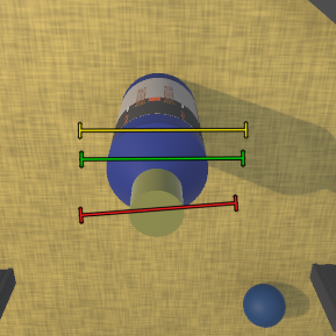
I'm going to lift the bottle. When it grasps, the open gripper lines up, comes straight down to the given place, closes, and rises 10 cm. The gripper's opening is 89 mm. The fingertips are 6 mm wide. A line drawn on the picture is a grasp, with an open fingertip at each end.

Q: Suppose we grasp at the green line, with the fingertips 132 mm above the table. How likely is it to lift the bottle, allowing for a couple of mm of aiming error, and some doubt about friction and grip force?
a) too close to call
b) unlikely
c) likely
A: b
